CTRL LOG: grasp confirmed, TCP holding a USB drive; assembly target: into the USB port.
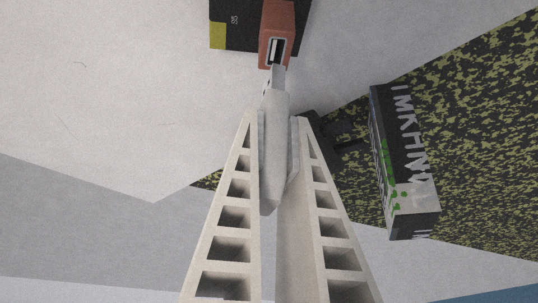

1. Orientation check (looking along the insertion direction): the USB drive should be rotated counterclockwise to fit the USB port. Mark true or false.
True

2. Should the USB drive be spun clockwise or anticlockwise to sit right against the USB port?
anticlockwise

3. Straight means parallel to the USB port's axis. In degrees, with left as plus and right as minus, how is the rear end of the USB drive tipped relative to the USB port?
+3°

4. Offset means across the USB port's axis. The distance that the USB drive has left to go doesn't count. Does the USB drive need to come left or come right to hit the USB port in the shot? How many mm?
Right, 0.8 mm
